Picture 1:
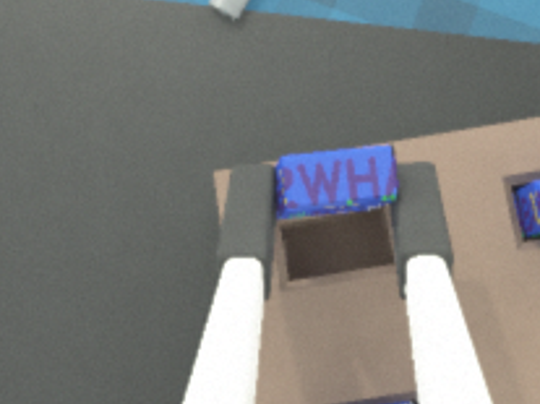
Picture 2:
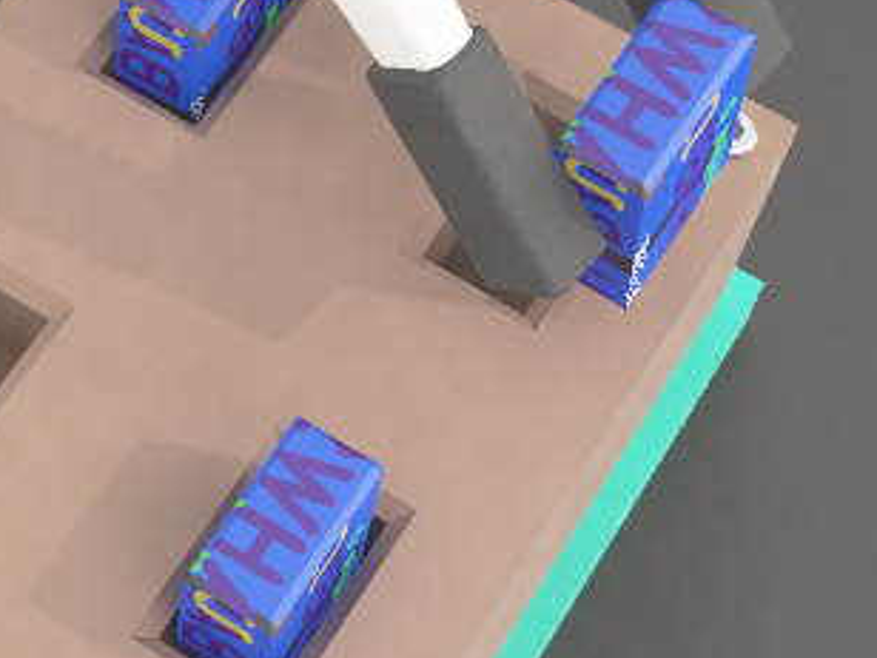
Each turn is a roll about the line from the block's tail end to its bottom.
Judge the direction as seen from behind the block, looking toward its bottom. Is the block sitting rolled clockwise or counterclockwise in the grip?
Counterclockwise
